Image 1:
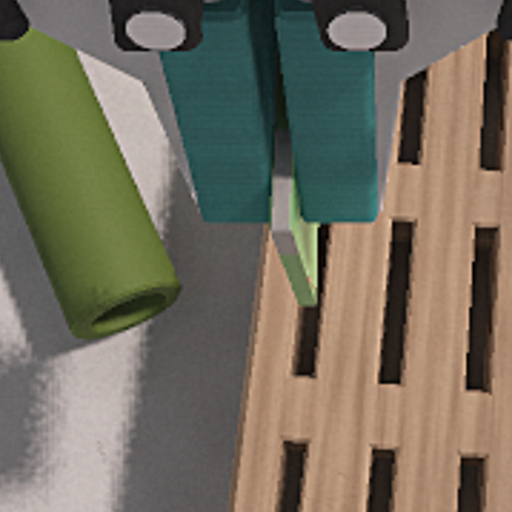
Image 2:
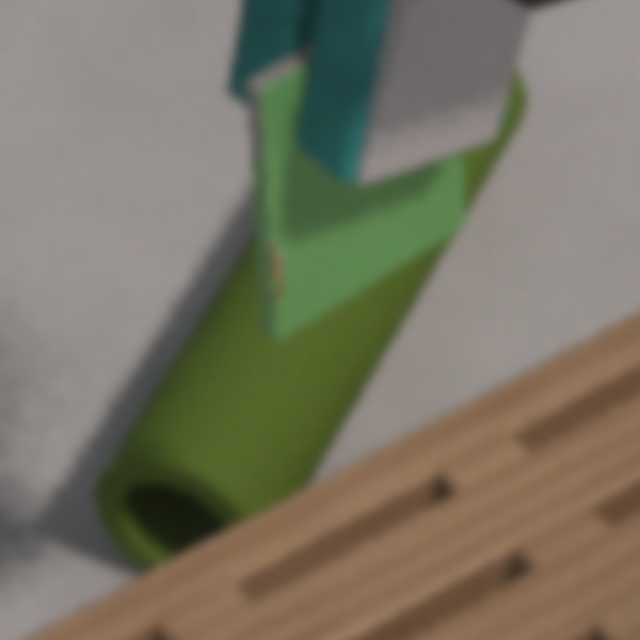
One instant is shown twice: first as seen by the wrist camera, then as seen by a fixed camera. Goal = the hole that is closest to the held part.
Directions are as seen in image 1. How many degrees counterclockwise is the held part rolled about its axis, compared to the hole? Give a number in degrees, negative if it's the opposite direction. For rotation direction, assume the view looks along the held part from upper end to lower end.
+5
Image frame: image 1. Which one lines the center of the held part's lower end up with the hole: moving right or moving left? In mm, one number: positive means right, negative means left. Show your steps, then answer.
Lower end at (310, 209), hole at (310, 292)
Gap along the axis ≈ 36.3 mm
Pushed straight in, it lands at (326, 282)
Its miss has a component of 15.9 px right
Scale that way ≈ 6.62 px/mm
Offset = 15.9 / 6.62 = 2.4 mm
Final answer: -2.4
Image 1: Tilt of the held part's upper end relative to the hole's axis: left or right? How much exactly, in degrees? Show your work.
Lower end at (310, 209)
30 mm back along its center line: (286, 119)
If it were straight, that would be at (288, 117)
The difference has a component of 1.9 px left
At about 10.18 px/mm, that's 1.9 / 10.18 = 0.2 mm
Its upper end leans asin(0.2 / 30) = 0° that way
Final answer: 0°
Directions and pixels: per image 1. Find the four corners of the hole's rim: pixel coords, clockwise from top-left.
(308, 212), (330, 214), (313, 377), (289, 375)
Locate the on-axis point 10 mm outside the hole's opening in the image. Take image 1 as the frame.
(305, 276)
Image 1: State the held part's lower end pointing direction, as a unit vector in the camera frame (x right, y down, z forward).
[0.01, 0.34, 0.94]
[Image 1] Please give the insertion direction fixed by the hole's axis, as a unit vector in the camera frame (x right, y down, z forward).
[0.00, 0.35, 0.94]
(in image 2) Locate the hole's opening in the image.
(346, 534)
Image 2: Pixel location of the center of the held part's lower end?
(365, 278)
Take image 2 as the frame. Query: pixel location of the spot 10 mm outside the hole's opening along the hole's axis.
(343, 464)
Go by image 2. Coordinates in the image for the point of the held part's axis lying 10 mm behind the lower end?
(361, 202)
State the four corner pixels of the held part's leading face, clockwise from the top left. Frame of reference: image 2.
(262, 332), (451, 215), (465, 226), (276, 343)
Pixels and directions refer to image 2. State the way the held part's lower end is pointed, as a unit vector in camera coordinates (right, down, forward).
[0.07, 0.80, 0.60]
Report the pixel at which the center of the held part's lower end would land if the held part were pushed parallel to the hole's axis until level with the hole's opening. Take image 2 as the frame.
(373, 539)
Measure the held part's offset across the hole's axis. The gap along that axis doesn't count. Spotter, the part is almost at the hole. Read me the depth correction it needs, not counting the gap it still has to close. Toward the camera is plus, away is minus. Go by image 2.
-0.8 mm
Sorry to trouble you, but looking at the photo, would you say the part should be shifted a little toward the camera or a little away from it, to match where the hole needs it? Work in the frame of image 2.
away
